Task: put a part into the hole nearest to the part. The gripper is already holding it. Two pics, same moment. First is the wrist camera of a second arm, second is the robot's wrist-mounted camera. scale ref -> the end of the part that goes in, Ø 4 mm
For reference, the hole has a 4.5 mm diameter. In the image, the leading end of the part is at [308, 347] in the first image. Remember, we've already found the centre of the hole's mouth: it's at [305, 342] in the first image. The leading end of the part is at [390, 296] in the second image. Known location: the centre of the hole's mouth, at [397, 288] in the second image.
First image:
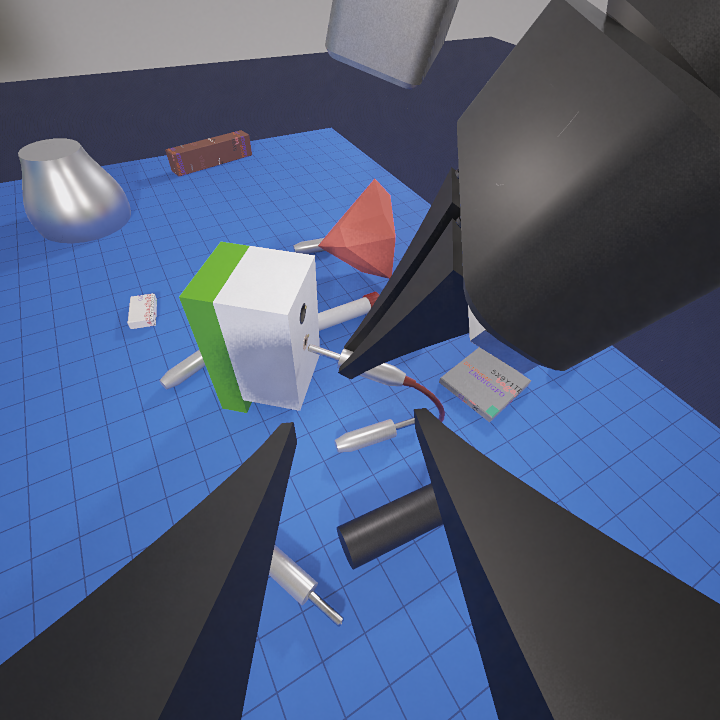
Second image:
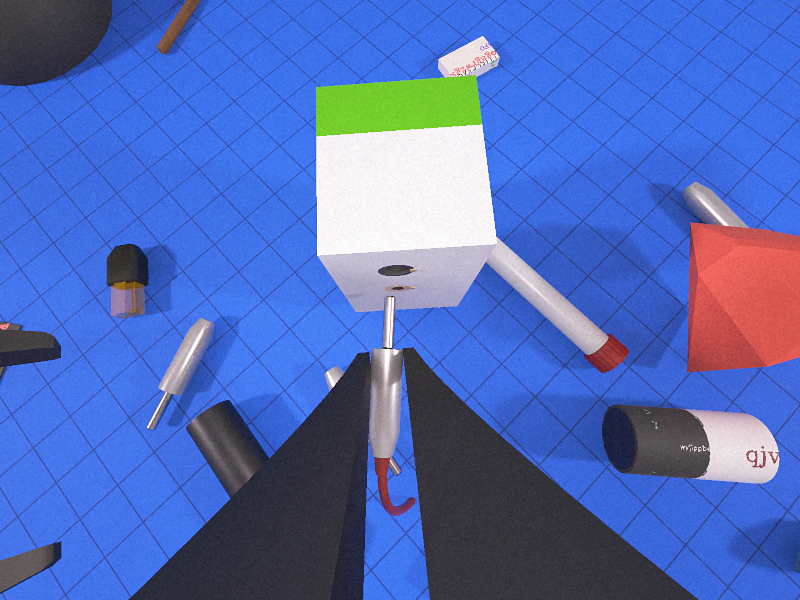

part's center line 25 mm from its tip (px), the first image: [353, 362]
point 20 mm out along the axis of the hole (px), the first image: [342, 348]
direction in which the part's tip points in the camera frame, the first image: [-0.94, -0.33, 0.07]
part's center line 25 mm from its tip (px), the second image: [386, 369]
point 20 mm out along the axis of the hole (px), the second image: [401, 346]
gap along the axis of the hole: 2.5 mm
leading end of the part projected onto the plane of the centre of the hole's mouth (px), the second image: [389, 289]
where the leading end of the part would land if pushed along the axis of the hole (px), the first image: [304, 346]

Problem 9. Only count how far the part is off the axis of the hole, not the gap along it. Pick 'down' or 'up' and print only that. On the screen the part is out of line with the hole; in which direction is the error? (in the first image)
down

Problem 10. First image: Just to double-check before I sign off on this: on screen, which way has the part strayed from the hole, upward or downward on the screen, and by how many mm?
Downward, 2.3 mm

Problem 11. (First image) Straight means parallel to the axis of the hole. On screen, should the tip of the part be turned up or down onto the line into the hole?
down

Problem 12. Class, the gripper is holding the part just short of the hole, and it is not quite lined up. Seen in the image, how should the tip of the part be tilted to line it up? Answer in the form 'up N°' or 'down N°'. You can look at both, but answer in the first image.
down 9°

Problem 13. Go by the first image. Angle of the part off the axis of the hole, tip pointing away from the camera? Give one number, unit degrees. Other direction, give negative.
-1

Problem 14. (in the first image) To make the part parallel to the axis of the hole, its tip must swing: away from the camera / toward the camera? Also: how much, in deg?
1 degree away

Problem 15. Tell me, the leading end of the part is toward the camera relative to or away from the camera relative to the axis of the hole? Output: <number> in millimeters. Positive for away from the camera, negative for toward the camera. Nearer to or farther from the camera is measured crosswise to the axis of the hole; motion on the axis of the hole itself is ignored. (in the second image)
0.4

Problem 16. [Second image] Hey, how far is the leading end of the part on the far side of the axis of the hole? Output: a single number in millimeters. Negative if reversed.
0.4
